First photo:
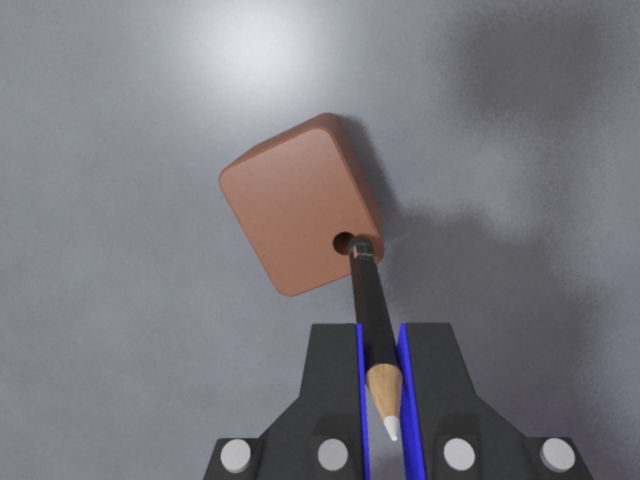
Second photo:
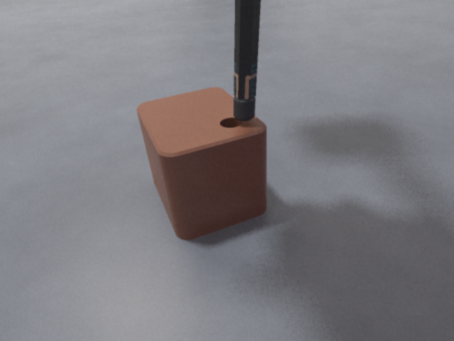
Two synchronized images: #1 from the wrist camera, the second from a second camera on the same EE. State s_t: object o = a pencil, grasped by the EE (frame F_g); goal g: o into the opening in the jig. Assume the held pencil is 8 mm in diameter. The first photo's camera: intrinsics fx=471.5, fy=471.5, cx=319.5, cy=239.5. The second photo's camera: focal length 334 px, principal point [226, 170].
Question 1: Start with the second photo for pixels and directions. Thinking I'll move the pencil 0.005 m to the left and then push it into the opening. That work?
No. Tilt the pencil's rear end 4.1° to the left, pivoting on its leading end. Then make that move, and push it straight in.
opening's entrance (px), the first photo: [345, 243]
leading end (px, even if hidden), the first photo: [360, 246]
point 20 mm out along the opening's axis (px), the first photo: [342, 268]
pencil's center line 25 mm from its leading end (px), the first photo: [365, 276]
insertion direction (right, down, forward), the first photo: [0.09, -0.35, 0.93]
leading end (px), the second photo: [243, 117]
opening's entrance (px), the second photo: [231, 122]
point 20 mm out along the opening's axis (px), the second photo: [227, 70]
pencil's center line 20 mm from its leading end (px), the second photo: [245, 63]
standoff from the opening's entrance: 0.002 m
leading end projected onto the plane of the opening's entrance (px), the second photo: [244, 122]
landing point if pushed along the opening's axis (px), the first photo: [360, 244]
